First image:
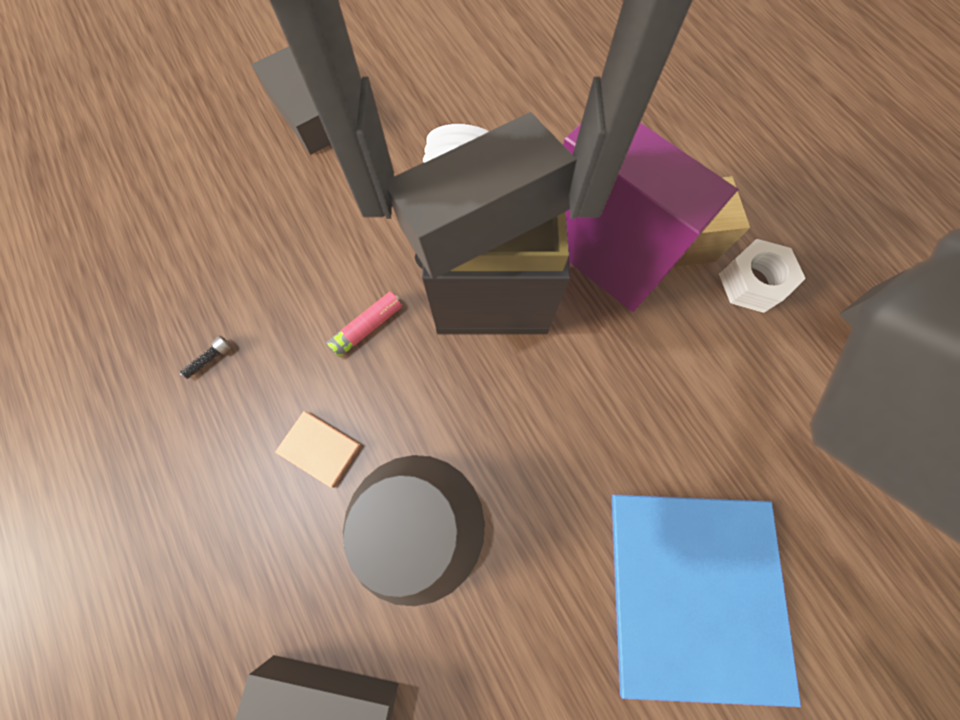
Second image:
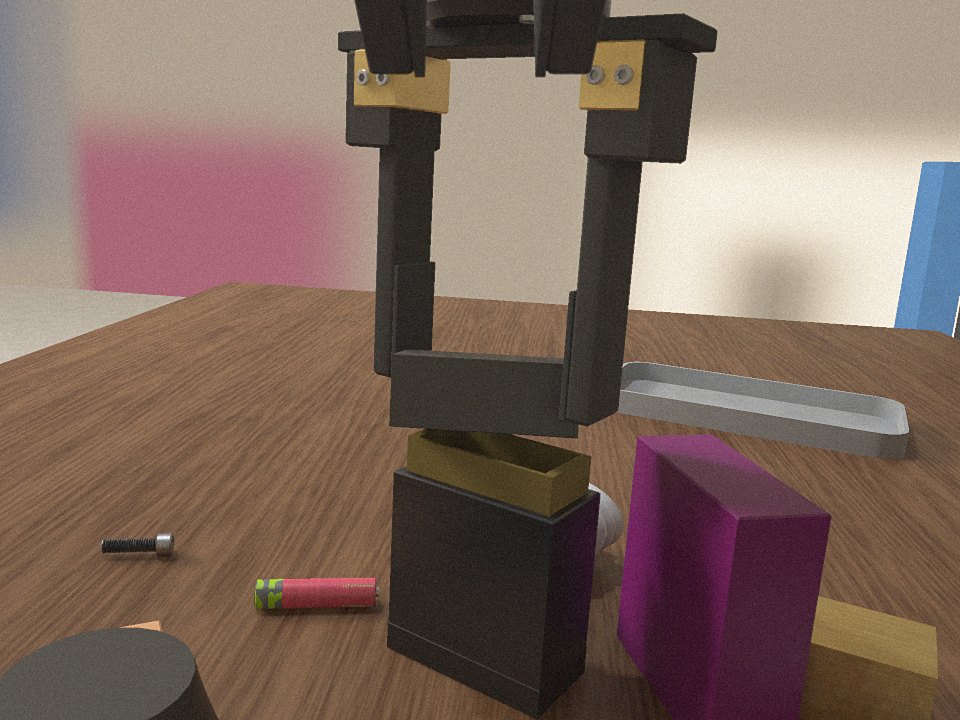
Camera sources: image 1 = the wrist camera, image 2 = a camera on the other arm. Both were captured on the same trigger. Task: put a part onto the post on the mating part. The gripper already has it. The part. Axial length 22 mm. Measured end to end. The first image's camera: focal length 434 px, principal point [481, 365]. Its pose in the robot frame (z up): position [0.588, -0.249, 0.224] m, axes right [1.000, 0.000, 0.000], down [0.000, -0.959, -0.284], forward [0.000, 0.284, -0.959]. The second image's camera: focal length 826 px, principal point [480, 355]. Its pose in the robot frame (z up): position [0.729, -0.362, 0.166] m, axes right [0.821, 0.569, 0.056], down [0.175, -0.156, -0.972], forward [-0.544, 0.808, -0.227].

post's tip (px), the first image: [496, 227]
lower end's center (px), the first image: [484, 219]
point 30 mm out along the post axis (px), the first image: [500, 172]
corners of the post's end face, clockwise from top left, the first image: [428, 200], [564, 200], [568, 255], [425, 255]
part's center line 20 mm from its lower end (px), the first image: [479, 176]
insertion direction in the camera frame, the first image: [0.00, 0.28, 0.96]
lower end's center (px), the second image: [486, 425]
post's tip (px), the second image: [498, 445]
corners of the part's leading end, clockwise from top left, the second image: [389, 426], [405, 414], [575, 425], [577, 438]
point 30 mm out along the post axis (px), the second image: [503, 354]
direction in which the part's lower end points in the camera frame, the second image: [-0.05, 1.00, 0.06]
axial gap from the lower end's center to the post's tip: 5.5 mm
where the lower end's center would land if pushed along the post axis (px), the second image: [485, 442]
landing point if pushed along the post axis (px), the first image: [484, 227]

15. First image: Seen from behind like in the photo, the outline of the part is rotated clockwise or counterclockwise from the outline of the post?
counterclockwise

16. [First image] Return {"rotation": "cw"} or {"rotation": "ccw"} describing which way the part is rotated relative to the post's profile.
{"rotation": "ccw"}

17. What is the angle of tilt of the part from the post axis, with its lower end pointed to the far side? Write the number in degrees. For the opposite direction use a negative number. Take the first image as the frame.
-8

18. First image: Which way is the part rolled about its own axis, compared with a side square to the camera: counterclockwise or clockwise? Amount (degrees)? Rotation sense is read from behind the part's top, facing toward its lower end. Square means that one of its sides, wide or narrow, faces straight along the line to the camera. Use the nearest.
counterclockwise, 23 degrees

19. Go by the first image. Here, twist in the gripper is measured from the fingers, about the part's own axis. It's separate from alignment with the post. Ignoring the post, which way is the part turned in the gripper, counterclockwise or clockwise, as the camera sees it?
It's turned counterclockwise in the gripper.

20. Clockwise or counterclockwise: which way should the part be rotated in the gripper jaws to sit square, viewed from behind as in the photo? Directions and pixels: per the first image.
Clockwise

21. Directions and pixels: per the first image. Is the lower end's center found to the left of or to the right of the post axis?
left

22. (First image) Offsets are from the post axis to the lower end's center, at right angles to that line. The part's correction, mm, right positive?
4.9 mm

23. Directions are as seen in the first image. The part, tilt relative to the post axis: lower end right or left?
right

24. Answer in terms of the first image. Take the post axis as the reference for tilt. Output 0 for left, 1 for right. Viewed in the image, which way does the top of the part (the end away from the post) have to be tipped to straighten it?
1

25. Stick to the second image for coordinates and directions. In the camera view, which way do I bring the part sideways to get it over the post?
To the right
